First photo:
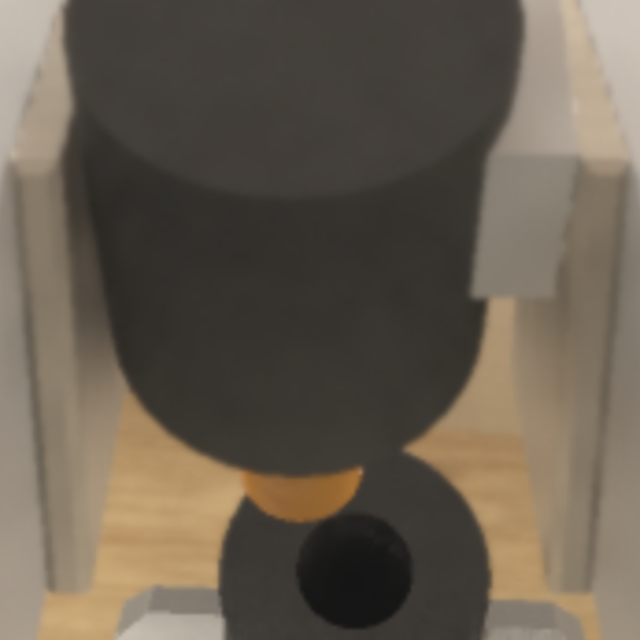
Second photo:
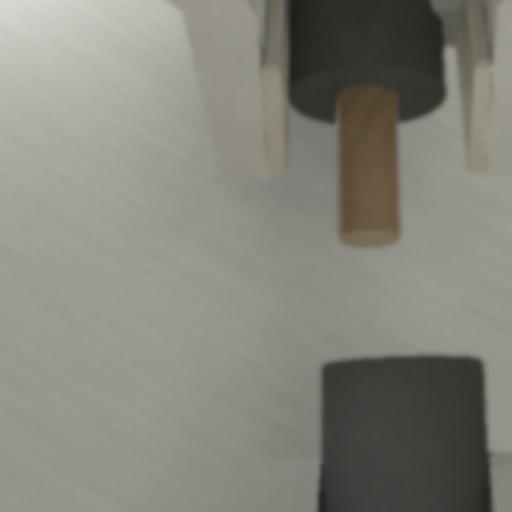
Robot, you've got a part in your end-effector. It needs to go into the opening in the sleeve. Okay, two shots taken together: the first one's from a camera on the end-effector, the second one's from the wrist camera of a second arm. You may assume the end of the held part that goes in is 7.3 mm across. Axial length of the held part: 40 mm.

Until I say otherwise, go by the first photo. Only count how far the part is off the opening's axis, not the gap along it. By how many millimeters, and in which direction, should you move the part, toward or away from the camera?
2 mm toward the camera
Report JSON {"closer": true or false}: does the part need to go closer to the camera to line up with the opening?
{"closer": true}
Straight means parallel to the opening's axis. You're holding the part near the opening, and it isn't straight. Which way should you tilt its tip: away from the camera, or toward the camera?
away
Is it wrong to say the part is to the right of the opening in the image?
Yes
